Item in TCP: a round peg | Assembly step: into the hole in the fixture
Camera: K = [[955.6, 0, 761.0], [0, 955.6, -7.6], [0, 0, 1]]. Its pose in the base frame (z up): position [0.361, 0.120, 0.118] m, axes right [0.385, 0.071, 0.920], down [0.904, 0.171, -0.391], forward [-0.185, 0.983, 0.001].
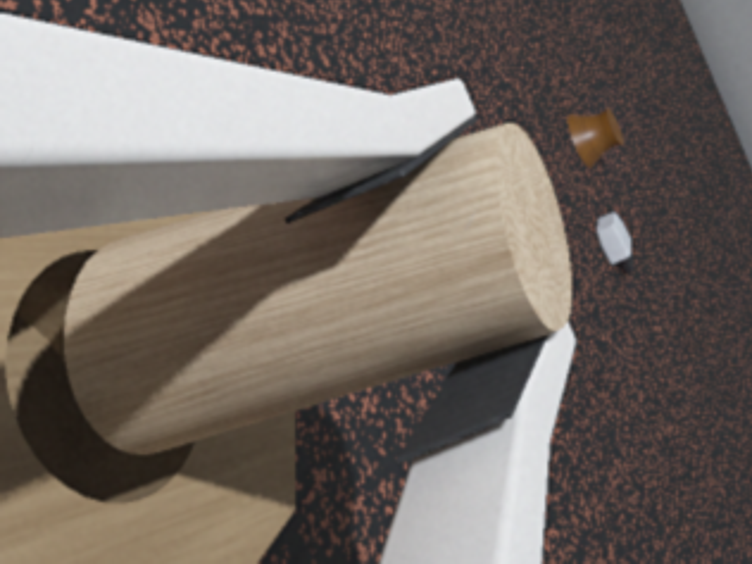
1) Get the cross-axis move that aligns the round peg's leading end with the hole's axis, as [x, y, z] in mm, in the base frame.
[2.2, -2.1, 0.0]
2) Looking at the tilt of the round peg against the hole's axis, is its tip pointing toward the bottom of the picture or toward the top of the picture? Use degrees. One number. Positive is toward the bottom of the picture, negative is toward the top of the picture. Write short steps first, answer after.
Tip at x=144, y=341
50 mm back along its center line: x=504, y=233
If it were straight, that would be at x=488, y=195
The difference has a component of 41.8 px toward the bottom of the picture
At about 7.49 px/mm, that's 41.8 / 7.49 = 5.6 mm
Its rear end leans asin(5.6 / 50) = 6° that way, so its tip points toward the top of the picture
So: -6
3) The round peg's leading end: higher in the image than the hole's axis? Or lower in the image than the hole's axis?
higher
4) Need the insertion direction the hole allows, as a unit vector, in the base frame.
[0.00, 0.00, -1.00]
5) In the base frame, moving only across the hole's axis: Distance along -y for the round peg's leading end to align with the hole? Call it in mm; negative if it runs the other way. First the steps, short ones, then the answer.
Move toward the bottom of the picture ≈ 2.0 mm, along [1.00, 0.09, 0.00]
Move to the far side ≈ -2.2 mm, along [-0.09, 1.00, 0.00]
y: 2.0 × 0.09 + -2.2 × 1.0 = -2.0 mm
So: 2.0
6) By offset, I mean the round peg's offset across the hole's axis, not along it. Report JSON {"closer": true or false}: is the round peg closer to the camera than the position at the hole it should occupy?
{"closer": false}
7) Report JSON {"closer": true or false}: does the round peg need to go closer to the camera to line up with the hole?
{"closer": true}
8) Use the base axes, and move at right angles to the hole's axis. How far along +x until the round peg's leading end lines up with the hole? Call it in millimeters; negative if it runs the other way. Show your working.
Move toward the bottom of the picture ≈ 2.0 mm, along [1.00, 0.09, 0.00]
Move to the far side ≈ -2.2 mm, along [-0.09, 1.00, 0.00]
x: 2.0 × 1.0 + -2.2 × -0.09 = 2.2 mm
So: 2.2
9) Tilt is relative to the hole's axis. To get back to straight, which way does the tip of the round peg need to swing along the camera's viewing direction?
Away from the camera
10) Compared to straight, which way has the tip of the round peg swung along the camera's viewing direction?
Toward the camera
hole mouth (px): x=116, y=370
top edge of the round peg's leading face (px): x=121, y=238
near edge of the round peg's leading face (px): x=68, y=373
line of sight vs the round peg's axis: 56°
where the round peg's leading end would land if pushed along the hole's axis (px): x=123, y=350
